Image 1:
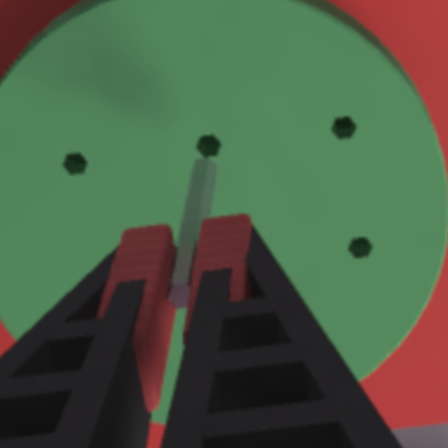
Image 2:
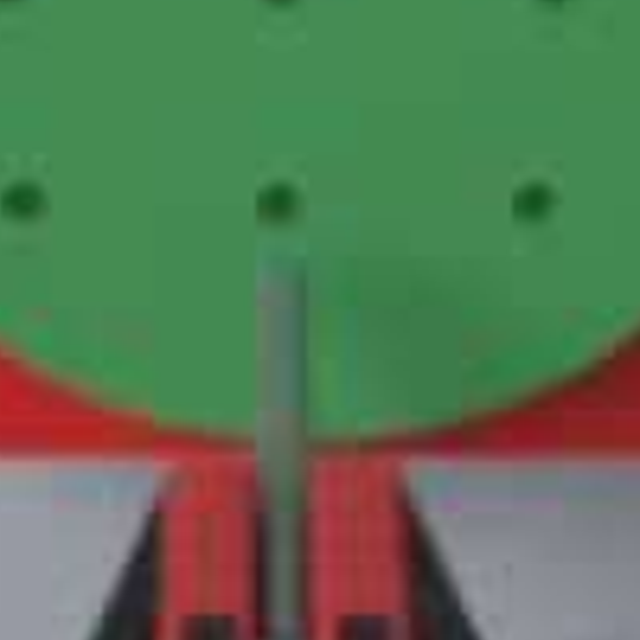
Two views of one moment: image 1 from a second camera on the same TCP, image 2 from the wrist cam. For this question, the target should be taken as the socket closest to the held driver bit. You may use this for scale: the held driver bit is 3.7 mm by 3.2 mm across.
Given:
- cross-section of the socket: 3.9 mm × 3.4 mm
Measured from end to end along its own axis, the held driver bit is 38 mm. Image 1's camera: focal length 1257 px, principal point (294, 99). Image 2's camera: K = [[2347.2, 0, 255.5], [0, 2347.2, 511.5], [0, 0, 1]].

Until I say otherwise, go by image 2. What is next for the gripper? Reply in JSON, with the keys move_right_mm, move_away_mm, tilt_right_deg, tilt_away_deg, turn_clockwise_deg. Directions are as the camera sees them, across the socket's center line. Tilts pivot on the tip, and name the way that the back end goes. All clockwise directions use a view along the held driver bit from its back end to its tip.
{"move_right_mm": 0.0, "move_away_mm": 0.0, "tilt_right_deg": 0, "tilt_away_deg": 0, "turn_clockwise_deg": 0}
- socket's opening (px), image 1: (208, 145)
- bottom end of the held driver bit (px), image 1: (204, 168)
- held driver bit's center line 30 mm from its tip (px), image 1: (187, 262)
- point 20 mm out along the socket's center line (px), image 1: (198, 200)
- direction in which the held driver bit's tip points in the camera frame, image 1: [0.00, -0.32, 0.95]
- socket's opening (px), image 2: (280, 204)
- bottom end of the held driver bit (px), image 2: (281, 272)
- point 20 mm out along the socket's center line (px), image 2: (282, 369)
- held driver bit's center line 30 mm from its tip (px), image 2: (283, 554)
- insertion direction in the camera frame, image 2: [0.00, -0.68, 0.73]
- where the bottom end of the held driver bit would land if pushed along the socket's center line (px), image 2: (281, 204)
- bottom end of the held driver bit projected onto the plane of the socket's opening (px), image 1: (208, 145)
